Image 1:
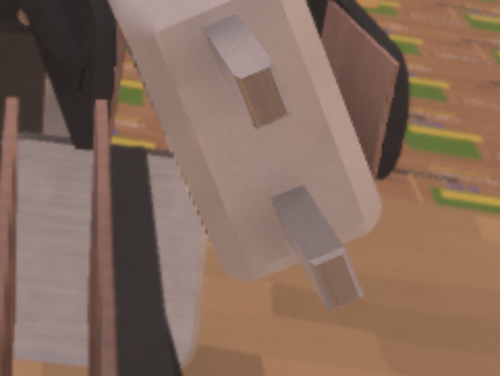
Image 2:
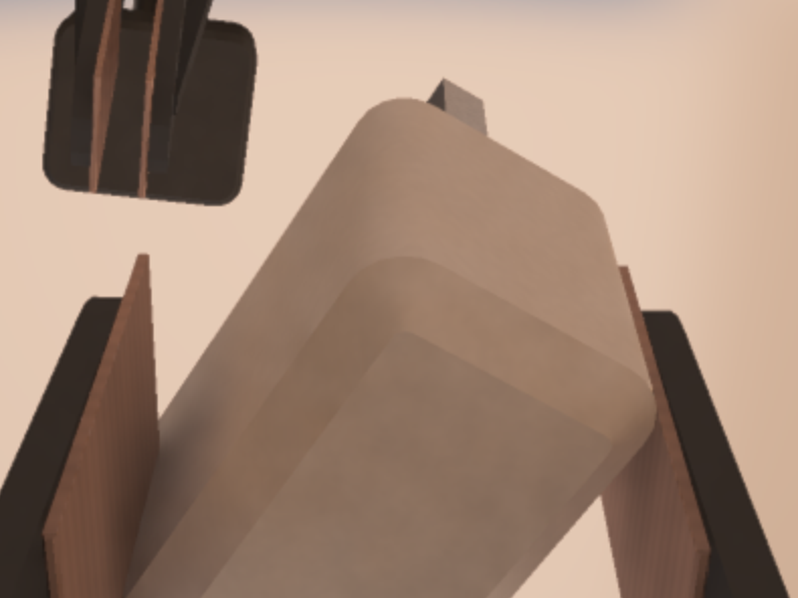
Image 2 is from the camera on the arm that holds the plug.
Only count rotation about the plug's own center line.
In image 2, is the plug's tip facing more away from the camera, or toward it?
away
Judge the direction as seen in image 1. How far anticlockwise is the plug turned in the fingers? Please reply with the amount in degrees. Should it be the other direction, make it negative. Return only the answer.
30
